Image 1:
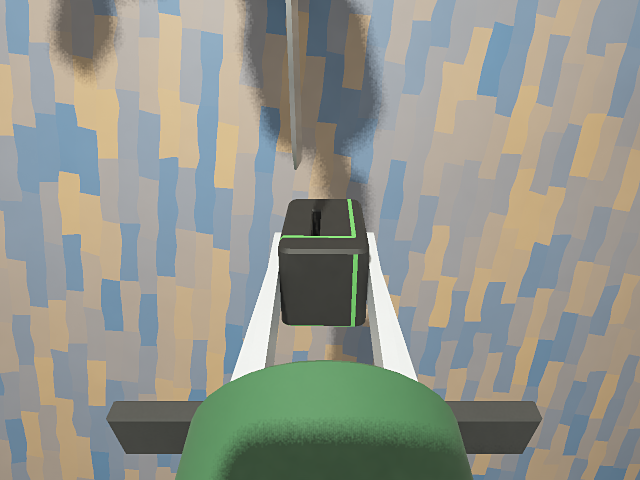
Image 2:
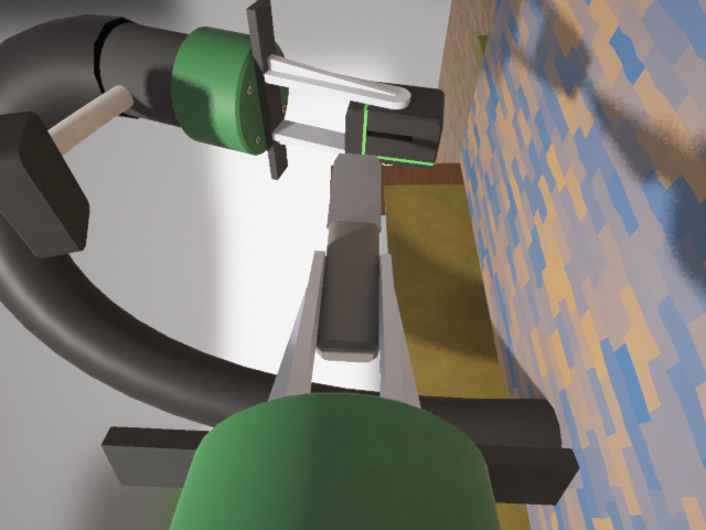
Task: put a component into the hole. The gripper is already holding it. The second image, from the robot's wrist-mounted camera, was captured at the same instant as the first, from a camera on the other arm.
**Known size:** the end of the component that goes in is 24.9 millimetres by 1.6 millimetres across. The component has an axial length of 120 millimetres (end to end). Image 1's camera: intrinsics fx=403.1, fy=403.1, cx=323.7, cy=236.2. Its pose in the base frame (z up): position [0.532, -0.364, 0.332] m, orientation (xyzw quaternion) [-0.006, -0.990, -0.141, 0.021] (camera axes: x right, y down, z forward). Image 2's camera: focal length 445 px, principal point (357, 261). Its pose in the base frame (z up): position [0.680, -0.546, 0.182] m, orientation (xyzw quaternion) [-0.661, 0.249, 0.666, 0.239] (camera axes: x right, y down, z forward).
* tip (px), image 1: (298, 165)
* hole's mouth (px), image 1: (316, 221)
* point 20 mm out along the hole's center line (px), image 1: (315, 177)
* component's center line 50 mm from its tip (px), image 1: (292, 13)
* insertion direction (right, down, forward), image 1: [0.00, 0.90, 0.44]
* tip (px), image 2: (357, 154)
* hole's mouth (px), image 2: (389, 136)
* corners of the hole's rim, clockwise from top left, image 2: (366, 131), (412, 137), (411, 142), (366, 136)
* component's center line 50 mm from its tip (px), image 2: (354, 219)
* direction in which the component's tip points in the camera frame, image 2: [0.03, -0.76, 0.65]
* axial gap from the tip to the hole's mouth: 29.1 mm
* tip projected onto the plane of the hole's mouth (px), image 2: (365, 124)
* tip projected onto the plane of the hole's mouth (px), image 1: (299, 236)

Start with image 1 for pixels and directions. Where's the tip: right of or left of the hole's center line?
left

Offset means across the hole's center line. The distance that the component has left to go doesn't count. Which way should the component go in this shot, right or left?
It should go right.

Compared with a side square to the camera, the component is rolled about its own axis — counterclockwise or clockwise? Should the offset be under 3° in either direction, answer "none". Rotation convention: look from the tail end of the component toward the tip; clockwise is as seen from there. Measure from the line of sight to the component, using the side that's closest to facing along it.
clockwise

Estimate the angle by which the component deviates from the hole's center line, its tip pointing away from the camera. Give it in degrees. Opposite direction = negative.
-7

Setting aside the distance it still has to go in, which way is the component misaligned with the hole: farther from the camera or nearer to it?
Nearer

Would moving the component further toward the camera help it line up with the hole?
No
